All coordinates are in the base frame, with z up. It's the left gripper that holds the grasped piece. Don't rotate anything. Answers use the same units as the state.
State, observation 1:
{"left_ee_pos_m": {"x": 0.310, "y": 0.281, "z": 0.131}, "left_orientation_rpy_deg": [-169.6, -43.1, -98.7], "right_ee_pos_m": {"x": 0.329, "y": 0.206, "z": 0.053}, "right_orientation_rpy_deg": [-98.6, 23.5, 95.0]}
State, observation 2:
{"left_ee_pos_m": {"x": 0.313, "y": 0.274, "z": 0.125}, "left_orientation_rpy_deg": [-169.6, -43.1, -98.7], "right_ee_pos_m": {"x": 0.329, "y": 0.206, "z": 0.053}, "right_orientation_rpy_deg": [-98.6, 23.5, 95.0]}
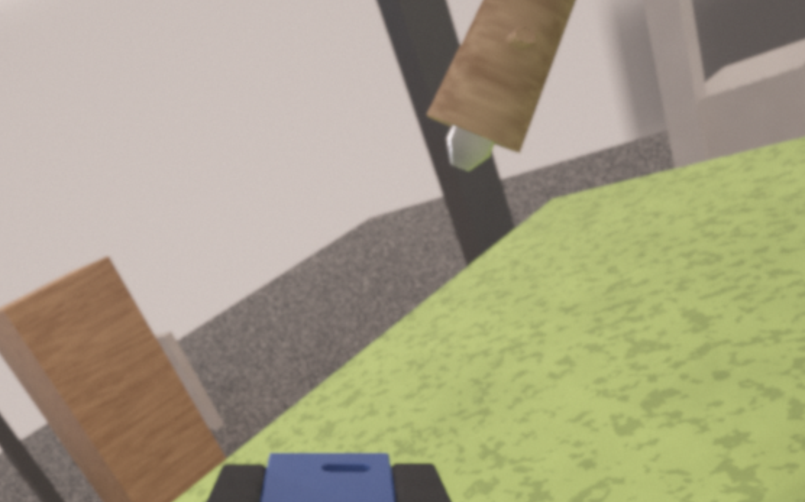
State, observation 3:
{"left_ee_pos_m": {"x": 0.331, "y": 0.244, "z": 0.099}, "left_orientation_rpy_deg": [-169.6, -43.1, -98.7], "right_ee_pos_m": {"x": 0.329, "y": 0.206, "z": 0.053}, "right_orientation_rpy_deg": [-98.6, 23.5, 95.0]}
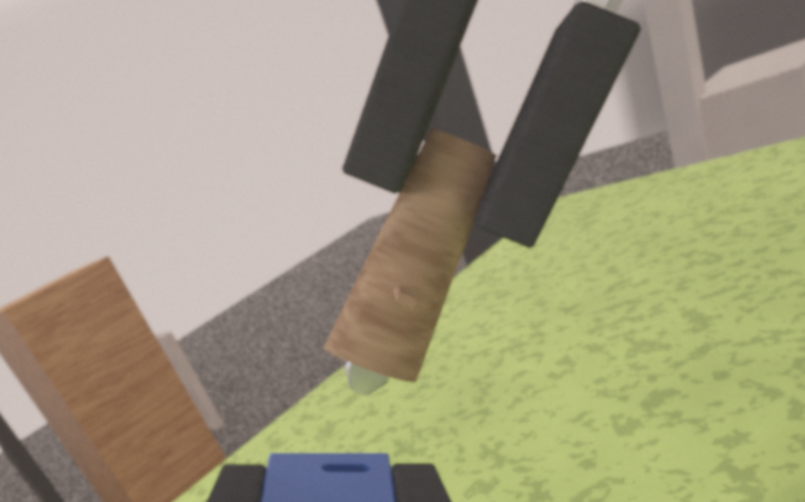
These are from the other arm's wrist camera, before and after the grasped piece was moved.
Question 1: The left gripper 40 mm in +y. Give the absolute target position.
{"x": 0.331, "y": 0.284, "z": 0.099}

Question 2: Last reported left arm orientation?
[-169.6, -43.1, -98.7]
